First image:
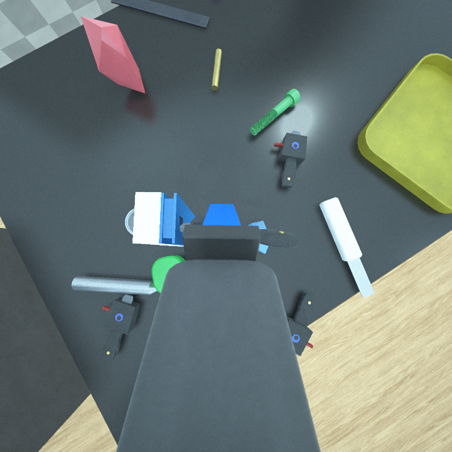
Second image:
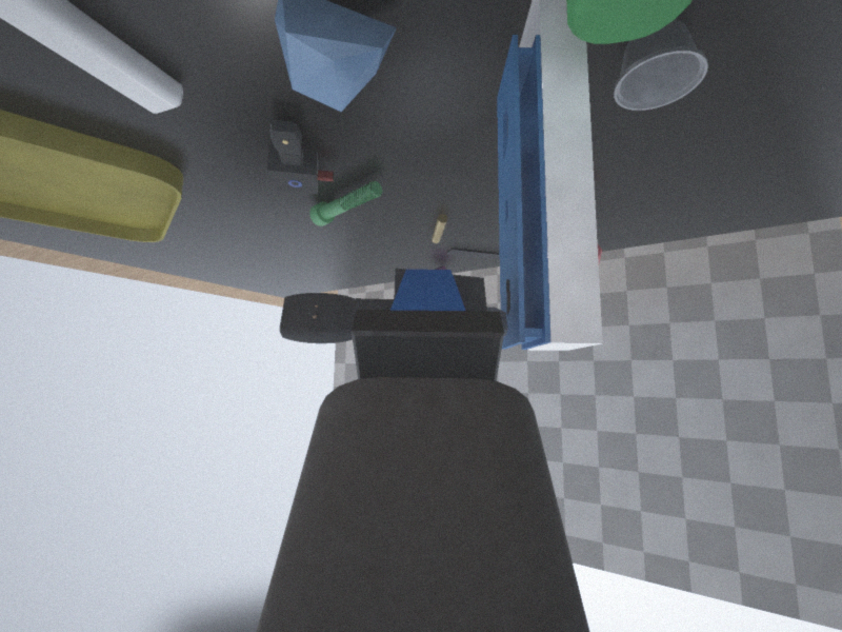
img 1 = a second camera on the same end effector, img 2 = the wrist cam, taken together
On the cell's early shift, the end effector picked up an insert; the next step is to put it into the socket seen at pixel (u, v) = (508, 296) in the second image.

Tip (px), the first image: (181, 227)
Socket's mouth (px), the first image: (181, 221)
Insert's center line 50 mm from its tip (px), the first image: (254, 235)
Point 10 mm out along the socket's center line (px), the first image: (194, 221)
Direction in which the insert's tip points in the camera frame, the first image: [-0.99, -0.11, 0.01]
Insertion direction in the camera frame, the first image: [-1.00, -0.01, 0.00]
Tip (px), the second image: (505, 322)
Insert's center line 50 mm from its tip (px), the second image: (363, 319)
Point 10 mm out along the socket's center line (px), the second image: (481, 295)
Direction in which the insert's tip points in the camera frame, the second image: [0.99, 0.03, 0.10]
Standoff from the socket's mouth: 2 mm
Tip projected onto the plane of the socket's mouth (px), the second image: (511, 322)
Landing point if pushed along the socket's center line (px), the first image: (177, 227)
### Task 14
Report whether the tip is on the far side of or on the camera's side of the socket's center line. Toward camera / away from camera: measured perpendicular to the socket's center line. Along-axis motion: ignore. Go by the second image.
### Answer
Camera's side
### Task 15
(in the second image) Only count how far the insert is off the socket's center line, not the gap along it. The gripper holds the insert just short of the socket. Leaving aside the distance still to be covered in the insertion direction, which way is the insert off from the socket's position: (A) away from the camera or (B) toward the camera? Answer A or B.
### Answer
B
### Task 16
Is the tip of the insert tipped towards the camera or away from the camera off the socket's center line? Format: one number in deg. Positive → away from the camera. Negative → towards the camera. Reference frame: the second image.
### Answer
6
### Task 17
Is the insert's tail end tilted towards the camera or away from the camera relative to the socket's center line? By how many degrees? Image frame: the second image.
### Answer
Towards, 6°
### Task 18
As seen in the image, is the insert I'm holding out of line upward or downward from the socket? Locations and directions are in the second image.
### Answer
downward
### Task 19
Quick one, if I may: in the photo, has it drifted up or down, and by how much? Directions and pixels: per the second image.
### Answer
Down, 10 mm
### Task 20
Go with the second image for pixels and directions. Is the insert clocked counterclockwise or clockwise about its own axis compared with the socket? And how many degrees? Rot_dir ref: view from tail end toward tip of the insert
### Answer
Counterclockwise, 20°
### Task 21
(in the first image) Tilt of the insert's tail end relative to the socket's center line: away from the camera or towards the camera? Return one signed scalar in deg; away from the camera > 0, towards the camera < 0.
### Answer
-1
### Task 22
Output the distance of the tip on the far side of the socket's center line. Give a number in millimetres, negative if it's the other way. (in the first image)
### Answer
-11
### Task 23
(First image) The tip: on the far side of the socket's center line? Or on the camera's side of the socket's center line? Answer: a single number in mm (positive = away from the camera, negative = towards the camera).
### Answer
-11
